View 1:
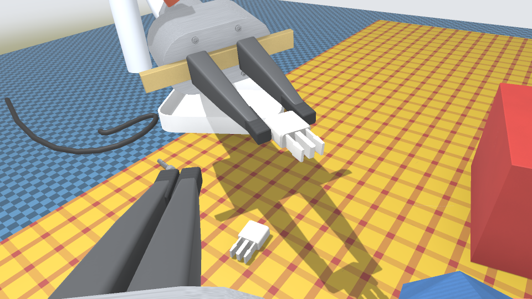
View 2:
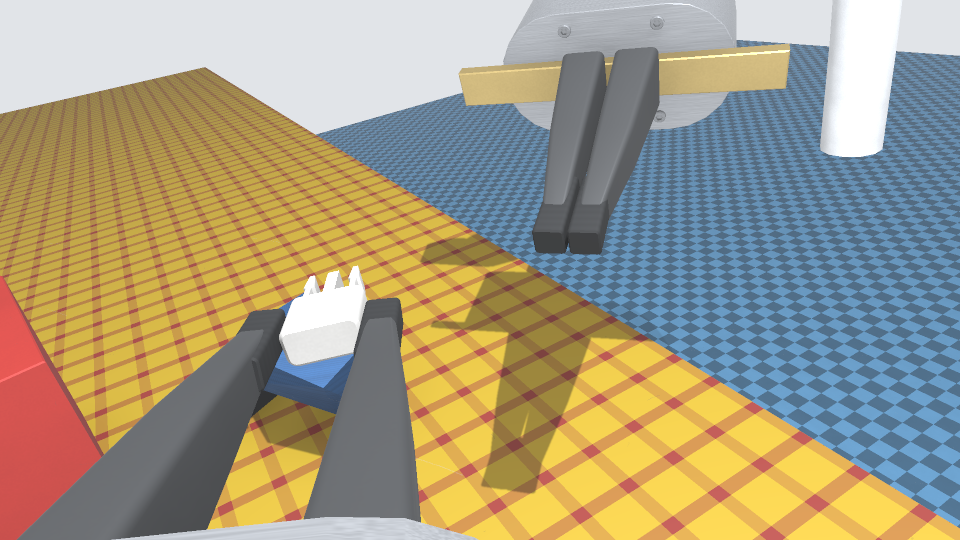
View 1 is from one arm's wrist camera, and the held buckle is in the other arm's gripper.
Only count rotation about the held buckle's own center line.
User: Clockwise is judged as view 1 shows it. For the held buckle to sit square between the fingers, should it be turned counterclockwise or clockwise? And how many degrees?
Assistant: 7 deg counterclockwise

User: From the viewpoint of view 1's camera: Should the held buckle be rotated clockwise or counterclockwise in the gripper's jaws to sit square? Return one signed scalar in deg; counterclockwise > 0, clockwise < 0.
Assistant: +7

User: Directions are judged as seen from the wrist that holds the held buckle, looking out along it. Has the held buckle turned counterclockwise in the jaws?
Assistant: Yes

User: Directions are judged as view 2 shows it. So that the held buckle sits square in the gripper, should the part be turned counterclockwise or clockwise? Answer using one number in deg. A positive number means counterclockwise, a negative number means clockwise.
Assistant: -7

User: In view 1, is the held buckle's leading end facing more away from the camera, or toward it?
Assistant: Toward
